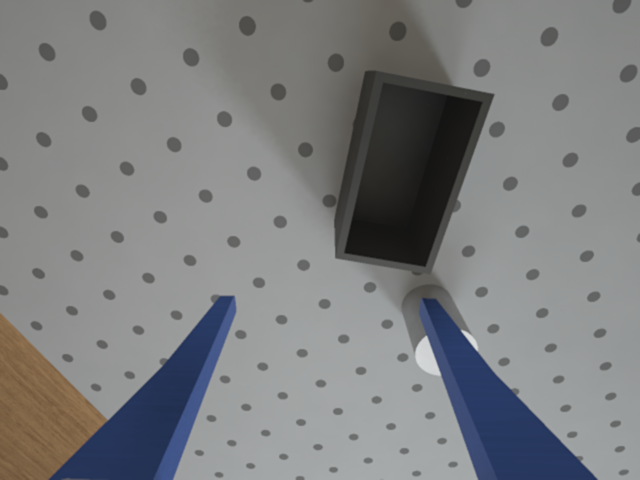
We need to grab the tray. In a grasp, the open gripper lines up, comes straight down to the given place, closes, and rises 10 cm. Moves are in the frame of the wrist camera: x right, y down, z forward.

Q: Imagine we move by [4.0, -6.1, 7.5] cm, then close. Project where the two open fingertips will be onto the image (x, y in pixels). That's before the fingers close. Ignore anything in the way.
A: [337, 170] and [454, 171]

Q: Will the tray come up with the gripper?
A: Yes
